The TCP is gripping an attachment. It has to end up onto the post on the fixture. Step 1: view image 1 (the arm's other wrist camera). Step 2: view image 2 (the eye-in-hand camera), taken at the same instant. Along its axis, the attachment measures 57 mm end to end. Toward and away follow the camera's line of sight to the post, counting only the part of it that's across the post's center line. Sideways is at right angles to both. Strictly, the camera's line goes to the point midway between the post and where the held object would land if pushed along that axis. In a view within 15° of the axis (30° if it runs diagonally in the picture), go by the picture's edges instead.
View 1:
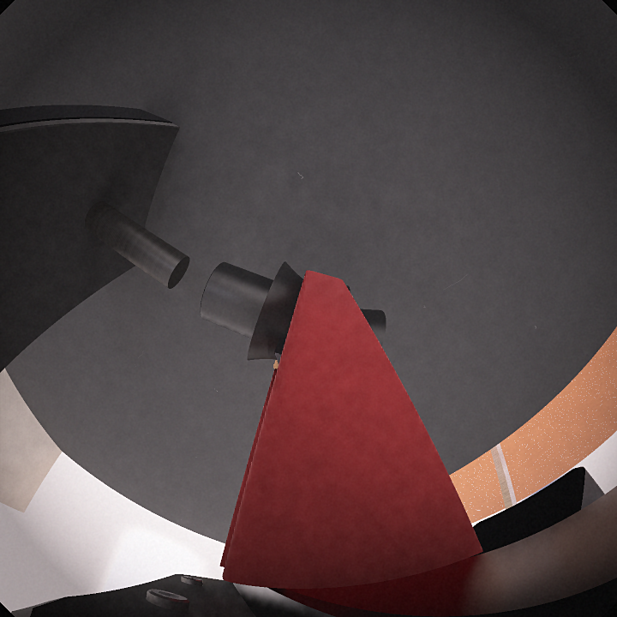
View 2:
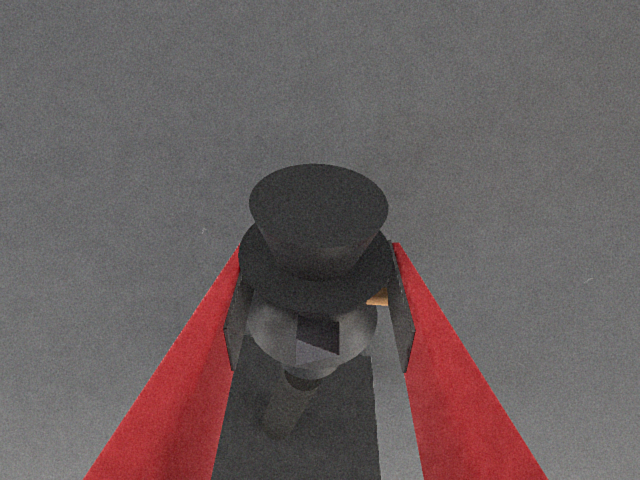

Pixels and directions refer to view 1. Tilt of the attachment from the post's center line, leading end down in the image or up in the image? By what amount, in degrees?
down, 10 degrees

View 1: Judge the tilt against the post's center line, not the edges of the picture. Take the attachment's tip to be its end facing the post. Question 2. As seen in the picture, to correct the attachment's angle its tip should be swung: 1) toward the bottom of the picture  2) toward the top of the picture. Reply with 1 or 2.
2

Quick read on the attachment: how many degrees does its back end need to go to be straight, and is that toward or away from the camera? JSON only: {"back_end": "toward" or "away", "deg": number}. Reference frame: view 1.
{"back_end": "away", "deg": 8}

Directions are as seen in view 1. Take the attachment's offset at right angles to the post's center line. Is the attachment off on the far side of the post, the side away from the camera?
No

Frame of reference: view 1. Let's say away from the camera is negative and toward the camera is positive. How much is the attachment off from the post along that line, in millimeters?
+0.7 mm
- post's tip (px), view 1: [179, 272]
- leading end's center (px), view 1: [214, 290]
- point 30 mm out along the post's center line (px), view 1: [248, 316]
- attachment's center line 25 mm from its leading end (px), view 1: [280, 316]
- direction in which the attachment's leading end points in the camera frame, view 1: [-0.93, -0.36, -0.05]
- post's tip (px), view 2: [303, 371]
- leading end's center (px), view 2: [310, 347]
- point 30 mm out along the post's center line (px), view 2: [328, 322]
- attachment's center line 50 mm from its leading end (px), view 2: [317, 225]
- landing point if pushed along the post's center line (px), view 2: [299, 370]
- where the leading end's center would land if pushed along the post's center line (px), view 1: [180, 268]

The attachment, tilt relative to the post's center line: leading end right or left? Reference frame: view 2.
right

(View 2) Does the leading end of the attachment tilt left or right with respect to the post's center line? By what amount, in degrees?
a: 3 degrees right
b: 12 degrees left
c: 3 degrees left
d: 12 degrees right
d
